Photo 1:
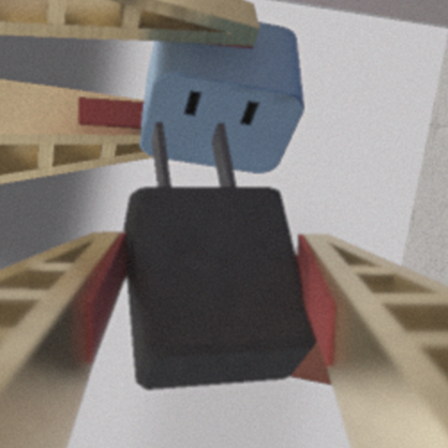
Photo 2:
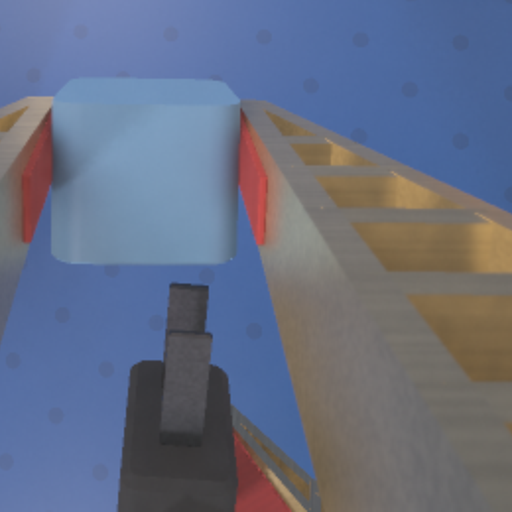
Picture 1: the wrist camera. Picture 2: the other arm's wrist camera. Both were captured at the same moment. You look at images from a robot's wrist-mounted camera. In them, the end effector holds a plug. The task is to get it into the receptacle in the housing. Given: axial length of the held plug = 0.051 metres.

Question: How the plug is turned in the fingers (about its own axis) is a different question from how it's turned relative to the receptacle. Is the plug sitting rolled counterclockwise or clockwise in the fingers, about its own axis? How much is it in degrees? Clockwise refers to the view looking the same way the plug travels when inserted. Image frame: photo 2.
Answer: Clockwise, 11°
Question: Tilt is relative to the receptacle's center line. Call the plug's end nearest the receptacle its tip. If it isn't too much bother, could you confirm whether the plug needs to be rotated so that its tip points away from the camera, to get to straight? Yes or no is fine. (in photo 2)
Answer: Yes
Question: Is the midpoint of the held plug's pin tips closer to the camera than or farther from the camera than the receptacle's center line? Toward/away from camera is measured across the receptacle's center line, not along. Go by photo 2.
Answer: Closer
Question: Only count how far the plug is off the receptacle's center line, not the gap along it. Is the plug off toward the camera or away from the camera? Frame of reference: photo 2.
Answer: toward the camera
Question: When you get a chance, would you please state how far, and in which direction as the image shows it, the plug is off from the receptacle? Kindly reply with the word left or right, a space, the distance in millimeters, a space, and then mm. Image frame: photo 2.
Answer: right 1 mm
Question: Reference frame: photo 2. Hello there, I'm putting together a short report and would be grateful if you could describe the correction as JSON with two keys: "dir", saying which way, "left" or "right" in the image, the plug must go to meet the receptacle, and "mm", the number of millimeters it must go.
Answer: {"dir": "left", "mm": 1}
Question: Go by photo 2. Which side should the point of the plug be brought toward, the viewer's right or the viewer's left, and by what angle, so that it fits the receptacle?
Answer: The viewer's left, 4°
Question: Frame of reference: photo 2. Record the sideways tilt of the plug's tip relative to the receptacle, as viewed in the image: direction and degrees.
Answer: Right, 4°
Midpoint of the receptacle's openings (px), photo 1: [221, 108]
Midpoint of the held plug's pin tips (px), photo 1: [187, 130]
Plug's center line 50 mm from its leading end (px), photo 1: [225, 365]
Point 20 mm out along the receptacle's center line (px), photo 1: [221, 179]
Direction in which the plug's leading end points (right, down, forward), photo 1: [-0.15, -0.82, 0.56]
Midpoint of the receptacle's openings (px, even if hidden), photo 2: [182, 232]
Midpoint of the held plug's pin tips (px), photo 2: [190, 307]
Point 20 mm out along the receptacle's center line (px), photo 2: [179, 353]
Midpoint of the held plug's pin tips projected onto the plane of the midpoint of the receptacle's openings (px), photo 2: [191, 247]
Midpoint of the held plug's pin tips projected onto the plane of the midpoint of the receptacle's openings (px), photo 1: [188, 99]
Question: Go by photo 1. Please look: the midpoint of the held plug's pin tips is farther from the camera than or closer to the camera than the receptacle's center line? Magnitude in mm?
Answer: Closer, 3 mm
